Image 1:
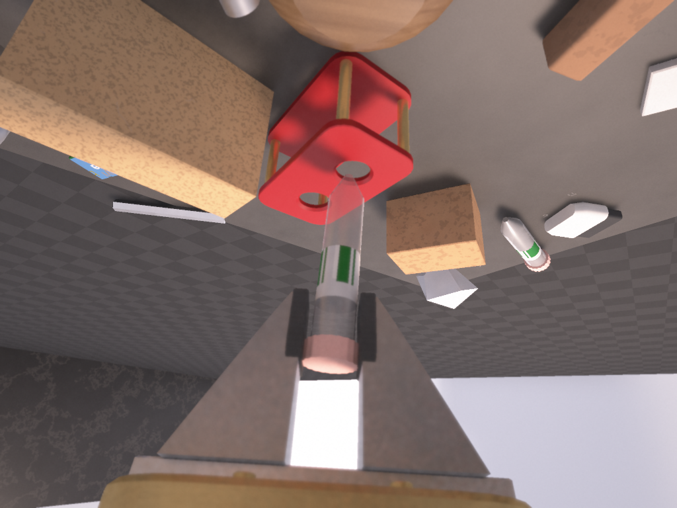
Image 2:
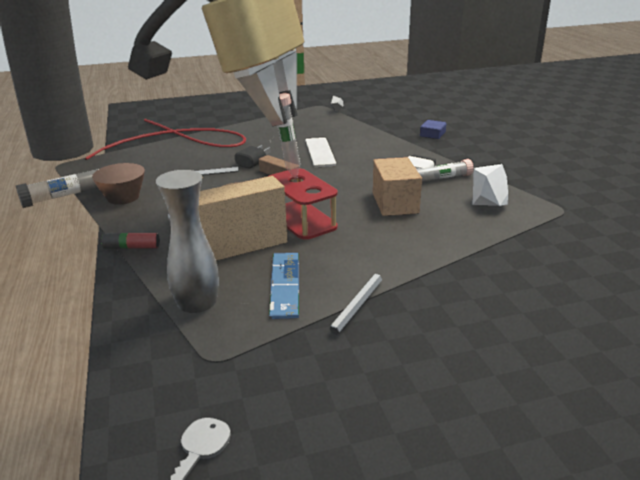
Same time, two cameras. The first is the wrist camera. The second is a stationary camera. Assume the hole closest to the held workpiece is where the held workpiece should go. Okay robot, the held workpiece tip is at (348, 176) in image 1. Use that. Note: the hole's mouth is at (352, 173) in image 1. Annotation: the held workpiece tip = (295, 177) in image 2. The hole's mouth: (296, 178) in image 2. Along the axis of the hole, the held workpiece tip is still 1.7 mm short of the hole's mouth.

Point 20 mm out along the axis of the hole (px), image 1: (350, 214)
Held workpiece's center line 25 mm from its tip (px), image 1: (344, 223)
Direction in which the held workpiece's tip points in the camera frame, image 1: [0.09, -0.84, 0.53]
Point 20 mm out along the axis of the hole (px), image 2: (295, 159)
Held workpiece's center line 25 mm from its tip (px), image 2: (290, 153)
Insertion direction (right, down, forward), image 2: [0.02, 0.87, 0.50]
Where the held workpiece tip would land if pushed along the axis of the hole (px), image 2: (295, 179)
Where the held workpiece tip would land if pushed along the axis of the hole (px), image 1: (349, 173)
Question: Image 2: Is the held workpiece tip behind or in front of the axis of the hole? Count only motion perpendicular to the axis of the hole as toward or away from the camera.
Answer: In front
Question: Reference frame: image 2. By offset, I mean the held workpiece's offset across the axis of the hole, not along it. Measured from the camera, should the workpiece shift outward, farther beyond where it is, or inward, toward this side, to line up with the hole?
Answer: Outward
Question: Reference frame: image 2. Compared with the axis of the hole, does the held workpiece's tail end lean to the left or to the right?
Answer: Left
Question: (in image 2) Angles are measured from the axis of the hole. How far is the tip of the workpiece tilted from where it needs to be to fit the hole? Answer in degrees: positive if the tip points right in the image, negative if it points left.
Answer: +8°
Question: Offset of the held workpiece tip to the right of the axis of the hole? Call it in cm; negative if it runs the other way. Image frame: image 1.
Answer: -0.2
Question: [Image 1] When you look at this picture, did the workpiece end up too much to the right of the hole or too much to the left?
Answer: left
